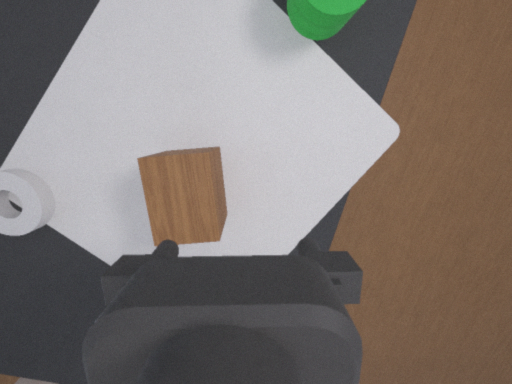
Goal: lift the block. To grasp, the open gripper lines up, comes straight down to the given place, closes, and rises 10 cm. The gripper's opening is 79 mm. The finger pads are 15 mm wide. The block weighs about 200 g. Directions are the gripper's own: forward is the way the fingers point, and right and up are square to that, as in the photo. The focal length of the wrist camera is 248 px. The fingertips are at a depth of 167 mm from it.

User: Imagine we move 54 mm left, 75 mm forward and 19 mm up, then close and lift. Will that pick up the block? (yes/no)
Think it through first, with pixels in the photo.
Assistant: Open fingertips: [142, 194] and [226, 193]
Their height above the table: 48 mm
Way in: clear.
The fingers overlap it by 25 mm from their tips.
Width at the pads: 58 mm
Once gripped, the pads press on it head-on.
Weight: about 200 g
Center of mass: [190, 191], 2 mm horizontally from the middle of where it's gripped
The pads can hold that.
Answer: yes

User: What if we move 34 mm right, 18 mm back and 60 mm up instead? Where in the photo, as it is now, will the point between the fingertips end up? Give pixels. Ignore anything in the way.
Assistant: [295, 161]

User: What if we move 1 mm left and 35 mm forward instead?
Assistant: [239, 228]

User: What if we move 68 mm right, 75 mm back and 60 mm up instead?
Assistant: [431, 184]

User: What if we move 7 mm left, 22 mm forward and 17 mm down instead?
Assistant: [231, 255]
